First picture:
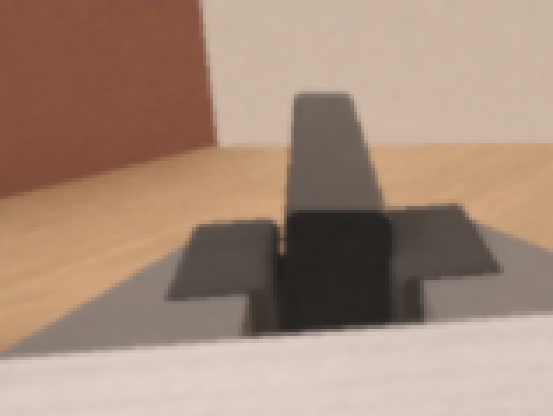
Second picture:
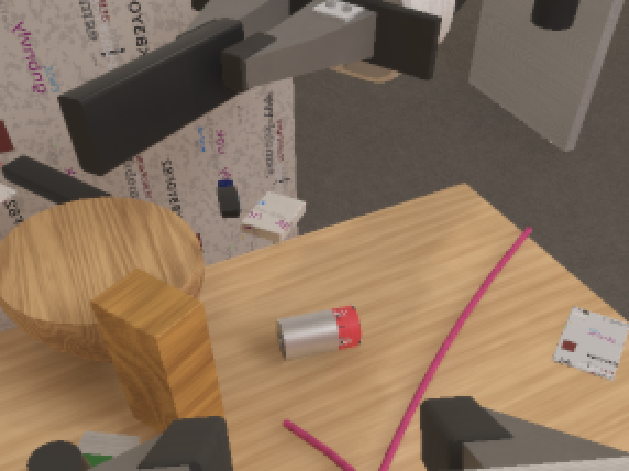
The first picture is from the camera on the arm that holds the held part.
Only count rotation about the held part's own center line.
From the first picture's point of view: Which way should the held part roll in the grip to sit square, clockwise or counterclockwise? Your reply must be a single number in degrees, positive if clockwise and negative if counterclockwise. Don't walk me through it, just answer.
-5
